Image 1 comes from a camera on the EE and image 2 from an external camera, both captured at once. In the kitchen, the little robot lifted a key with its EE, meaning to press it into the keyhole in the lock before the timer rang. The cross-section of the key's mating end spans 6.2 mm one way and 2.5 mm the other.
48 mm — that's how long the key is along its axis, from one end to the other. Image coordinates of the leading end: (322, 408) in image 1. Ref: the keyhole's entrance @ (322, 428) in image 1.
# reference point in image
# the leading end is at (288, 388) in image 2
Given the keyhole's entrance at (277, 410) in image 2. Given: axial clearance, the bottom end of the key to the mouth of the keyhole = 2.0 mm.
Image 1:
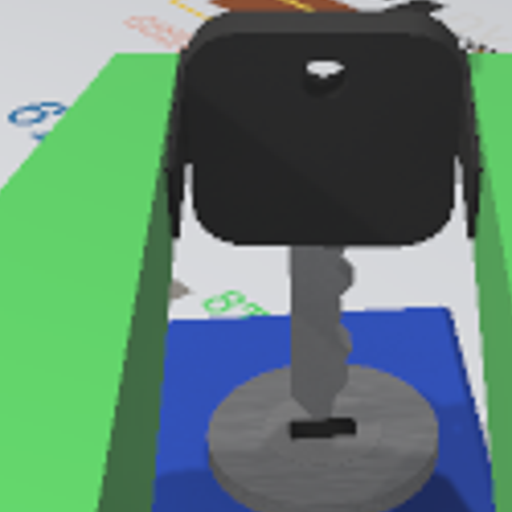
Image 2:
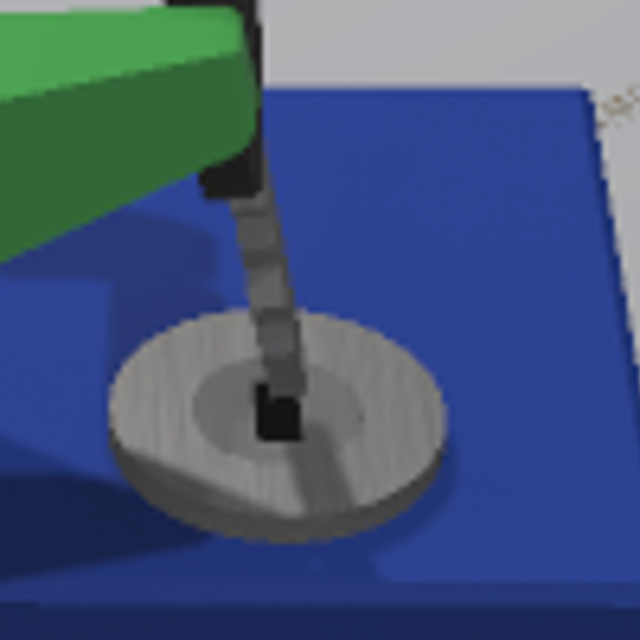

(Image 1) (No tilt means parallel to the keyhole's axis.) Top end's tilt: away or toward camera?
toward
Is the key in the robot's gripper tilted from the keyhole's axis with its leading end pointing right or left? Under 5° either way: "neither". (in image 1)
neither
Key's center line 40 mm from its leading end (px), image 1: (323, 94)
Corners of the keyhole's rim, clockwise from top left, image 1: (288, 420), (354, 417), (357, 436), (290, 440)
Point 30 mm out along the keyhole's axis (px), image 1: (315, 170)
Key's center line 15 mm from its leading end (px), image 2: (256, 223)
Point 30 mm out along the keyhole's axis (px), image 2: (303, 65)
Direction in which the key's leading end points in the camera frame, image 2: [0.23, 0.74, 0.63]
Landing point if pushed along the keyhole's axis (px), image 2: (287, 410)
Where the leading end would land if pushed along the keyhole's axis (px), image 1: (322, 424)
